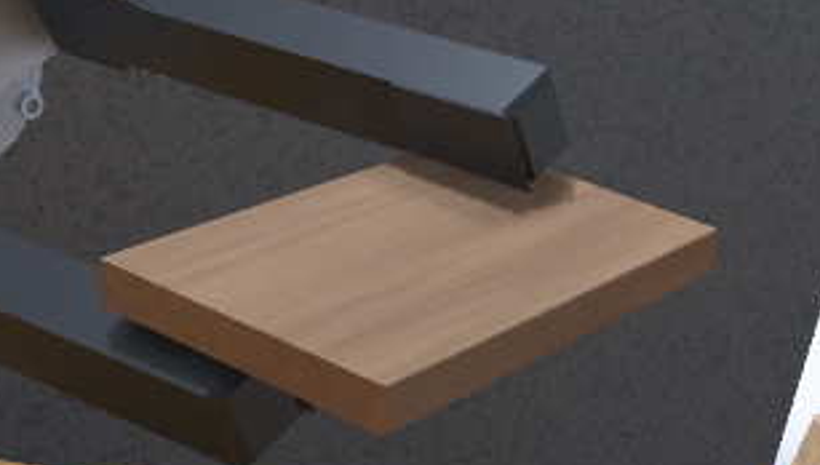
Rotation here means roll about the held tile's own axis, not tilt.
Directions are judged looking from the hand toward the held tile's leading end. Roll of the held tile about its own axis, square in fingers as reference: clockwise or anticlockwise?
anticlockwise

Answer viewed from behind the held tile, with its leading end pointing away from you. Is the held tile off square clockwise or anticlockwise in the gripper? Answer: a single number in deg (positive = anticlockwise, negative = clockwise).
23.4

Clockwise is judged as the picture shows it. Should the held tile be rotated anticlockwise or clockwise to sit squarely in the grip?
anticlockwise

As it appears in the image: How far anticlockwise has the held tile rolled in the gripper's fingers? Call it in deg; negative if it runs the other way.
-23.4
